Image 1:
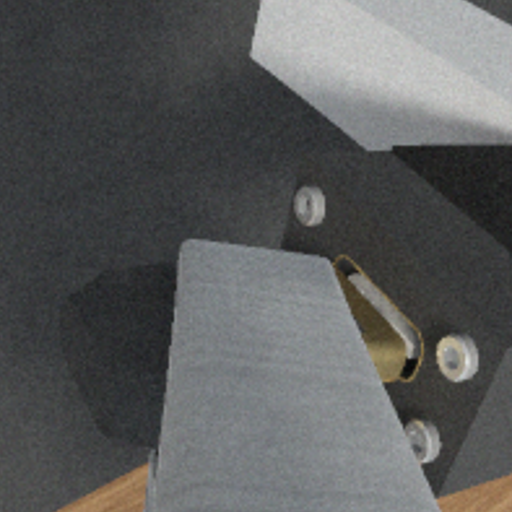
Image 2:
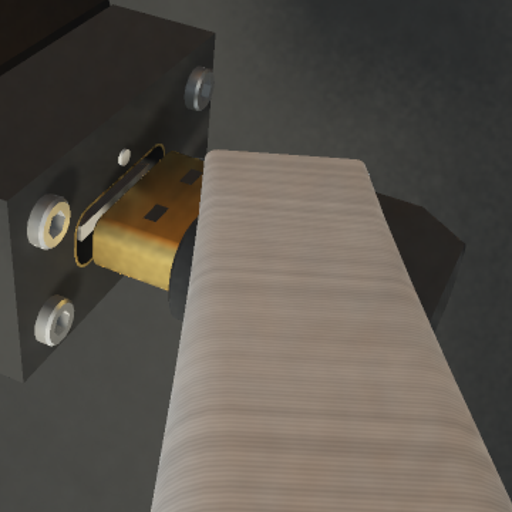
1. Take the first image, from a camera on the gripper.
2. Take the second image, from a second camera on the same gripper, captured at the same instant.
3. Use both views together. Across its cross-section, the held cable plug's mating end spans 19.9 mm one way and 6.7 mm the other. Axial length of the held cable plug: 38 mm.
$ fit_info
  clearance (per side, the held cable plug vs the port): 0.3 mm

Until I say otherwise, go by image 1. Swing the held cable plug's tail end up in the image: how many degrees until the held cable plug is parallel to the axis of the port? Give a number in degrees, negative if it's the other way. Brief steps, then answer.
Tip at (362, 319)
30 mm back along its center line: (149, 354)
If it were straight, that would be at (150, 354)
The difference has a component of 0.2 px up in the image
At about 8.71 px/mm, that's 0.2 / 8.71 = 0.0 mm
Its tail end leans asin(0.0 / 30) = 0° that way
=> 0

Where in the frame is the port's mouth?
(373, 316)

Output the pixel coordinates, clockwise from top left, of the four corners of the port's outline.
(339, 250), (426, 341), (408, 387), (327, 294)

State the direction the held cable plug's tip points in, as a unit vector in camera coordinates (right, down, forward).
[0.90, -0.16, 0.41]

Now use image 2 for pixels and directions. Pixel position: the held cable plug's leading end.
(135, 204)

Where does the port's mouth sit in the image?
(122, 202)

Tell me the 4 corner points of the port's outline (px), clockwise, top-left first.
(75, 220), (164, 139), (162, 187), (77, 272)

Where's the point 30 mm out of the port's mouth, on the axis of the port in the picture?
(356, 283)

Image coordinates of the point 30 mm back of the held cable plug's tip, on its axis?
(371, 286)

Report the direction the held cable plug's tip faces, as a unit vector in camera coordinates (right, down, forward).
[-0.90, -0.32, 0.28]

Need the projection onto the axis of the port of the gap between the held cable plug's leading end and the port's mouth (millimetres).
1.7 mm

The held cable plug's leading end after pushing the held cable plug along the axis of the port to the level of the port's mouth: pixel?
(122, 200)

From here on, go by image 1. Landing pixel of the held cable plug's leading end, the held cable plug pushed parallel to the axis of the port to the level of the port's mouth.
(372, 317)

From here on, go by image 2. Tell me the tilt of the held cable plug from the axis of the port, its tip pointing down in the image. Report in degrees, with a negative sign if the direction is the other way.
0
